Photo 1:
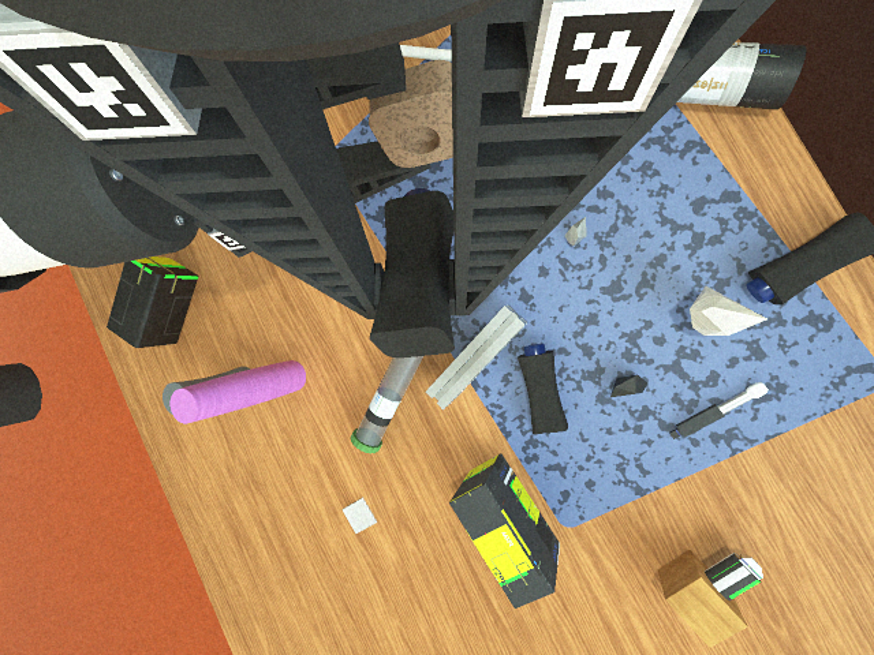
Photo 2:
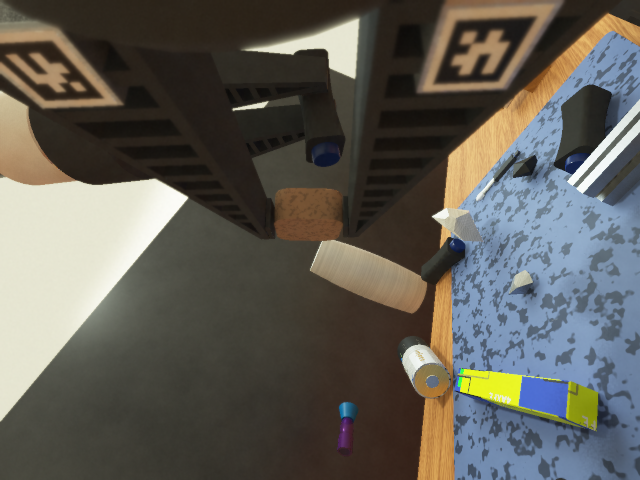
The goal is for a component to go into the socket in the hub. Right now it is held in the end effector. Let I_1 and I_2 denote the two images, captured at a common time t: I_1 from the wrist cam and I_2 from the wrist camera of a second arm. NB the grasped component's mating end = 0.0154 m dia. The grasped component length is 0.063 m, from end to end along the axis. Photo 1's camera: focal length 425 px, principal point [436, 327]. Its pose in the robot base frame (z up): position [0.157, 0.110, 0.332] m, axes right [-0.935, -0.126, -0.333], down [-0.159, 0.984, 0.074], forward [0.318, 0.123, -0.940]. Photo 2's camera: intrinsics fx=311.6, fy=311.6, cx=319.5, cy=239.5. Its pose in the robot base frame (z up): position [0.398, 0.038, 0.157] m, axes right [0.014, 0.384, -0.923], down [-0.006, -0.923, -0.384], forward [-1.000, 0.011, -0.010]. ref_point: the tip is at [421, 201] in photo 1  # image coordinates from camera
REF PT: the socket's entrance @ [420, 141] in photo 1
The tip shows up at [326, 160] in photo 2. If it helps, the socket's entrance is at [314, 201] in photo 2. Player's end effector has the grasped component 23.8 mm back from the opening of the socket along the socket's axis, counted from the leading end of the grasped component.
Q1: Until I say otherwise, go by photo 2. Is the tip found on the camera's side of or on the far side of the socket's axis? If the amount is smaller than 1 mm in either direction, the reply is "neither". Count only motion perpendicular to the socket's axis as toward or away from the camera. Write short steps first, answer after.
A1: Photo 2: tip at [326, 160], socket at [314, 201]
Photo 1: tip at [421, 201], socket at [420, 141]
Let g be the gap along the axis, d the offset away from photo 2's camera, and s the offset to the right in photo 2
s ≈ 6.9 mm
In photo 2 it looks 22.6 mm out along the axis: 0.92 g - 0.4 d + 0.01 s = 22.6
In photo 1 it looks 0.2 mm across the axis (right is positive): 0.96 d + 0.27 s = 0.2
Solving: g = 23.7 mm, d = -1.7 mm
Answer: camera's side
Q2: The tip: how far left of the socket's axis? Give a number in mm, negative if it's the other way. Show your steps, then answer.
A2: Tip at [326, 160], socket at [314, 201]
Gap along the axis ≈ 23.8 mm
Pushed straight in, it lands at [327, 200]
Its miss has a component of 12.9 px right
Scale that way ≈ 1.88 px/mm
Offset = 12.9 / 1.88 = 6.9 mm
Answer: -6.9
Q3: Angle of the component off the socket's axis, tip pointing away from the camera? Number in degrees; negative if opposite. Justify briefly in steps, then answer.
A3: Tip at [326, 160]
30 mm back along its center line: [318, 114]
If it were straight, that would be at [326, 114]
The difference has a component of 0.5 px towards the camera
At about 1.16 px/mm, that's 0.5 / 1.16 = 0.4 mm
Its rear end leans asin(0.4 / 30) = 1° that way, so its tip points away from the camera
Answer: 1
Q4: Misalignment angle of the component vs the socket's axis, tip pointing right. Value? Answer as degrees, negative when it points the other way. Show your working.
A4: Tip at [326, 160]
30 mm back along its center line: [318, 114]
If it were straight, that would be at [326, 114]
The difference has a component of 7.8 px left
At about 1.73 px/mm, that's 7.8 / 1.73 = 4.5 mm
Its rear end leans asin(4.5 / 30) = 9° that way, so its tip points right
Answer: 9
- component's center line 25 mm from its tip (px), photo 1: [418, 251]
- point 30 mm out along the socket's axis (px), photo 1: [420, 204]
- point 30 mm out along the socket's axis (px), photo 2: [314, 152]
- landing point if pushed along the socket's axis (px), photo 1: [420, 153]
